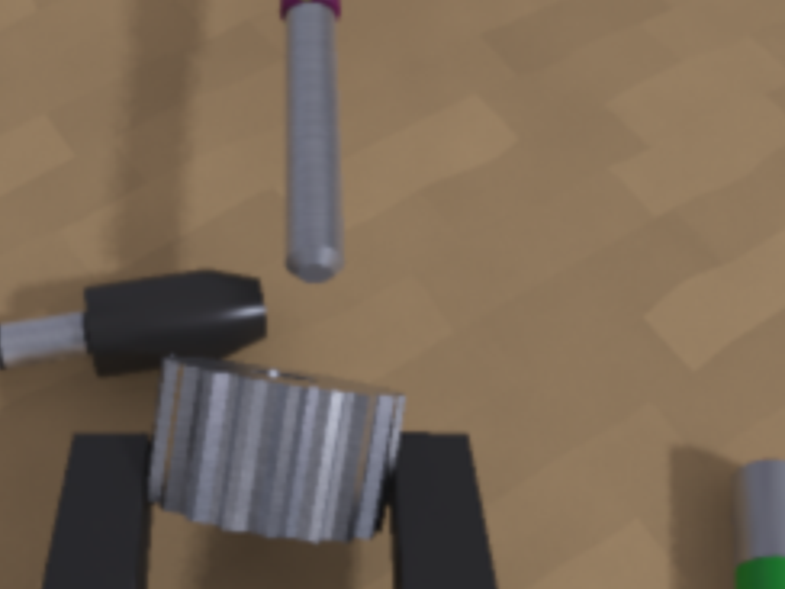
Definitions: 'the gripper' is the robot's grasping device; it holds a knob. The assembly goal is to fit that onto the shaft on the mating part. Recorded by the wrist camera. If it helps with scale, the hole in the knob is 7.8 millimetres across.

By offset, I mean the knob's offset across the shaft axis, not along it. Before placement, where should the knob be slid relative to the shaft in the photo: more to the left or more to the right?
It should be slid more to the right.
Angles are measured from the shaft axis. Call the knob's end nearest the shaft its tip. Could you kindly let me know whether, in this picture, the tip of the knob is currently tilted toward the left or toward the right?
The tip is tilted toward the right.
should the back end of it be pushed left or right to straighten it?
right
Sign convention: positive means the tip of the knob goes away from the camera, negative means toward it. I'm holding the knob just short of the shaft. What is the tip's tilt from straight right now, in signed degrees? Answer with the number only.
-33.4
